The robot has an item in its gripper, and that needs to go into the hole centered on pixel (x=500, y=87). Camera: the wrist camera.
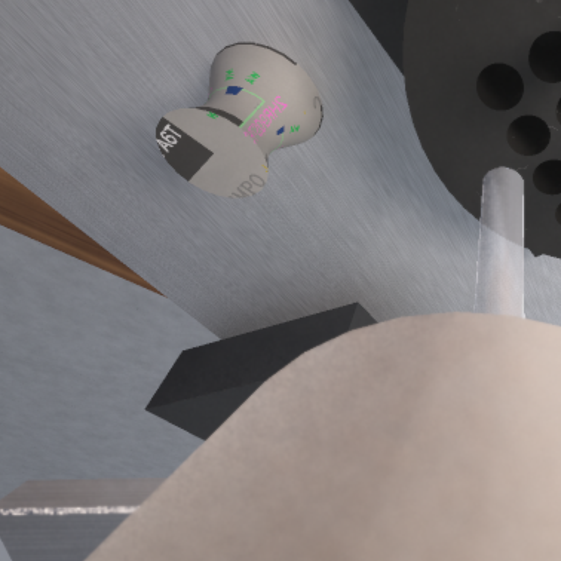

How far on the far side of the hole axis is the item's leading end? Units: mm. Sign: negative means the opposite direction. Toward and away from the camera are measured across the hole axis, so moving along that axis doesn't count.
16.6
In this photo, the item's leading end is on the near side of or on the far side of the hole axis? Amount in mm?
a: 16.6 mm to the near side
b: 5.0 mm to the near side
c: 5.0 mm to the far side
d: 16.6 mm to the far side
d
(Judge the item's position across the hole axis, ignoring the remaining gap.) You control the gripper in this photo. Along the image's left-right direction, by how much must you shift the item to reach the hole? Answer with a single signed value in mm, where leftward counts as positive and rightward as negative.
+3.2 mm
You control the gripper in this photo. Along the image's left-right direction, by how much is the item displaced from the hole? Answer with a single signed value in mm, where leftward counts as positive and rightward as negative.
-3.2 mm
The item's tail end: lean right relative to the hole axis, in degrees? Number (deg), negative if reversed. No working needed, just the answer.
1
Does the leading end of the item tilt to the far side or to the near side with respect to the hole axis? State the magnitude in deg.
Near side, 10 degrees
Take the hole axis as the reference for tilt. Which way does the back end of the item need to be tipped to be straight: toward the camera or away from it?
The back end needs to be tipped toward the camera.
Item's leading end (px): [503, 181]
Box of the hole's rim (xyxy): [476, 63, 523, 110]
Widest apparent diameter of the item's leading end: 36 px
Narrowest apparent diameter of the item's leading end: 27 px
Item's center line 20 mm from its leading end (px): [501, 228]
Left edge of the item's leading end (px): [485, 179]
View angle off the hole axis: 22 degrees
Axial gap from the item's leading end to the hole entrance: 30.5 mm
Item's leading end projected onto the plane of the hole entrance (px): [505, 134]
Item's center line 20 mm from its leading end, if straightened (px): [501, 220]
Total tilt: 10 degrees
